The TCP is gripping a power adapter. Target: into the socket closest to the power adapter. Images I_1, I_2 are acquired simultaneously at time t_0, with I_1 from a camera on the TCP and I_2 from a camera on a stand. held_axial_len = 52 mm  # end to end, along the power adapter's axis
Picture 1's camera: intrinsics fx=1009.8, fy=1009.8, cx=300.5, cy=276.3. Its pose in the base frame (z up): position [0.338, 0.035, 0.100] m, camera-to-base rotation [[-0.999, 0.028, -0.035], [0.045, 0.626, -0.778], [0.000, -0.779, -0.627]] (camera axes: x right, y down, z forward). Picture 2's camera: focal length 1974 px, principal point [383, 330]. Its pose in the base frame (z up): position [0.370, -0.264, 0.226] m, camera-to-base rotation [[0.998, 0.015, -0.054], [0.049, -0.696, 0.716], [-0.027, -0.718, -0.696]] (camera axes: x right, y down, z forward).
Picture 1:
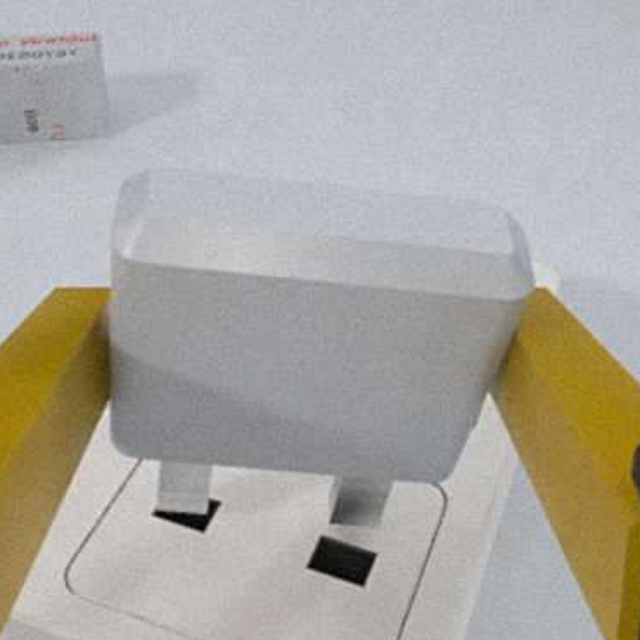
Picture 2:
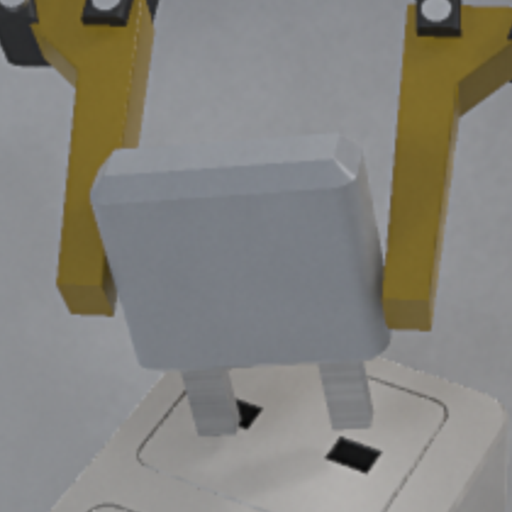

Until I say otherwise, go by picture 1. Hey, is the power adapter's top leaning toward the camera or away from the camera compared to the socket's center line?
toward

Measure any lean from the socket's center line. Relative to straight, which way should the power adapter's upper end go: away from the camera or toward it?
Its upper end should go away from the camera.

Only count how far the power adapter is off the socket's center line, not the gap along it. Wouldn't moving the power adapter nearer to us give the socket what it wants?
Yes

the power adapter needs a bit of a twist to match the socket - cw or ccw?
cw

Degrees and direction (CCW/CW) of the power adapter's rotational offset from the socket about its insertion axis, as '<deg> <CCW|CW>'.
22 CCW

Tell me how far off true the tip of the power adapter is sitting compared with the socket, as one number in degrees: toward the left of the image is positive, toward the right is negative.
8°
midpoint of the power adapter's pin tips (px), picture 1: [268, 507]
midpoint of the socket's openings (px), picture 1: [262, 534]
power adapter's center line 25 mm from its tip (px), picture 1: [293, 387]
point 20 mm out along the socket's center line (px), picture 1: [258, 428]
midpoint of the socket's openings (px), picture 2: [293, 433]
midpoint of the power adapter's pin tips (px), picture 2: [286, 426]
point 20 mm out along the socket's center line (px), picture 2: [286, 345]
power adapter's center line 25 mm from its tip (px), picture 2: [256, 302]
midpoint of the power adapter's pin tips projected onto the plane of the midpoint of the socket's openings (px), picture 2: [287, 440]
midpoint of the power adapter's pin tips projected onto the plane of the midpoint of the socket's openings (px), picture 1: [268, 523]

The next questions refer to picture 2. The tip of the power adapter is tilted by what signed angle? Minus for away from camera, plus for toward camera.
+8°
